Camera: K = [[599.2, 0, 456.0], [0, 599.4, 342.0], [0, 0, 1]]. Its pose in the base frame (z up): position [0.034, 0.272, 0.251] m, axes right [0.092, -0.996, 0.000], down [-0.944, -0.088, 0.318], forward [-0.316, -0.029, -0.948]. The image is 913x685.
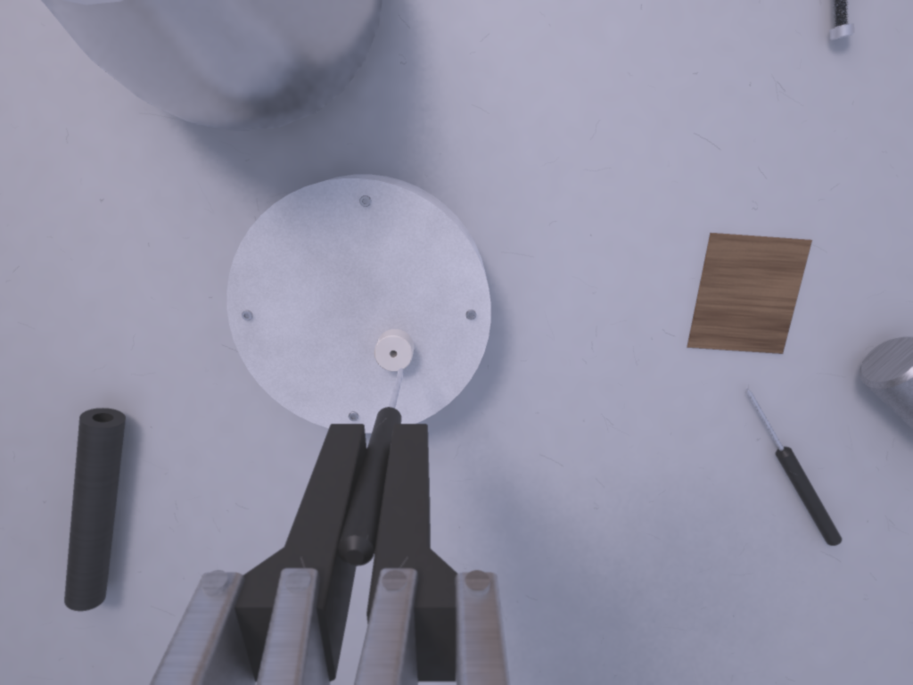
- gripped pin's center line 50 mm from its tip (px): [384, 436]
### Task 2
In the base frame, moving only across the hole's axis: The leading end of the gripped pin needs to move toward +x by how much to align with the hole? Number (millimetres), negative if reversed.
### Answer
-1.1
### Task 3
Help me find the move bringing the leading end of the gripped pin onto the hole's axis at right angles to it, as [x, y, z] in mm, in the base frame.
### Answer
[-1.1, 4.6, 0.0]
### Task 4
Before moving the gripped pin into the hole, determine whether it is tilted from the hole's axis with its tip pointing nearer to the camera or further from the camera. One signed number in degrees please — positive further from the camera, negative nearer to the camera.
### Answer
-1
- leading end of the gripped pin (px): [401, 368]
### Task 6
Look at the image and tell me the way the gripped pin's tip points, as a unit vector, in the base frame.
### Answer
[0.02, -0.01, -1.00]
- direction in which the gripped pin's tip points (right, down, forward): [0.01, -0.34, 0.94]
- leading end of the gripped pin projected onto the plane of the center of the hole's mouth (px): [405, 352]
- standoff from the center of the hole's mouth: 16.7 mm
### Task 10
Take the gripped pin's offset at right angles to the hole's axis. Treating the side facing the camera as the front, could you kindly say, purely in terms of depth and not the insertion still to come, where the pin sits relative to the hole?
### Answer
In front of it
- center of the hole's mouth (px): [393, 354]
